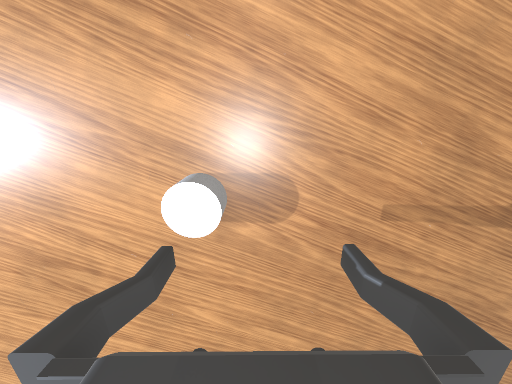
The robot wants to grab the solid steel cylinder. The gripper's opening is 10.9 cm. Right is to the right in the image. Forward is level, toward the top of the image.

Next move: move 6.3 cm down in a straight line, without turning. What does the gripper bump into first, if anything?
The solid steel cylinder
